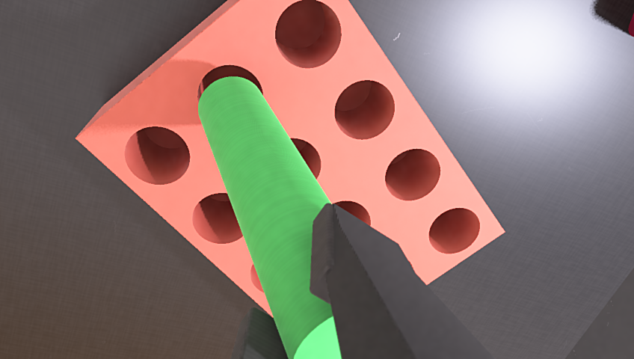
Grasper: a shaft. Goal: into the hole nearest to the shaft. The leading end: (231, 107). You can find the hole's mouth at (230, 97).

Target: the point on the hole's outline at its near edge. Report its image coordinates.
(232, 65)
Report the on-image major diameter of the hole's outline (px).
66
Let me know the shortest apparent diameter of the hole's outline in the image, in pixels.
63
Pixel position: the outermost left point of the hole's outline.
(197, 94)
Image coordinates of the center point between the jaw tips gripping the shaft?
(318, 287)
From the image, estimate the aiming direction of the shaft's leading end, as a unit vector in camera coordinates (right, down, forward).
[-0.35, -0.54, 0.76]
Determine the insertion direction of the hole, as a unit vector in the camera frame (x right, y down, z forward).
[-0.14, -0.42, 0.90]
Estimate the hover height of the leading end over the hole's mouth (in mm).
15
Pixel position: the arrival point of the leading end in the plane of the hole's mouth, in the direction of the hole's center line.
(231, 98)
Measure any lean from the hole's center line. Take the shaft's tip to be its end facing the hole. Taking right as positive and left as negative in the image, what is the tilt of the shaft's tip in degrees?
-13°
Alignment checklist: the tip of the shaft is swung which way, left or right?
left
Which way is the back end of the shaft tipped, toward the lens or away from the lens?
Away from the lens
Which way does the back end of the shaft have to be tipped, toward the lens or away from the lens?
Toward the lens
